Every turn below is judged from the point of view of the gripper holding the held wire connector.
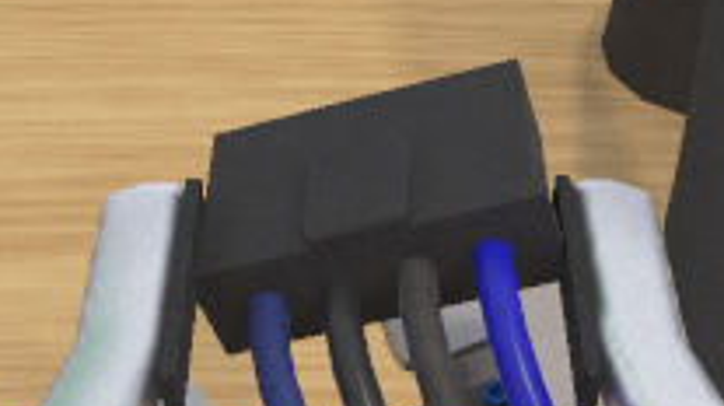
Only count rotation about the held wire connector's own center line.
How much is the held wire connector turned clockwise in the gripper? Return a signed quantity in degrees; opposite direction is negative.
-17.0

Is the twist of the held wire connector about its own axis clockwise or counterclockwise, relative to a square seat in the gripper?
counterclockwise

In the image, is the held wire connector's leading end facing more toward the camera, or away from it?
away
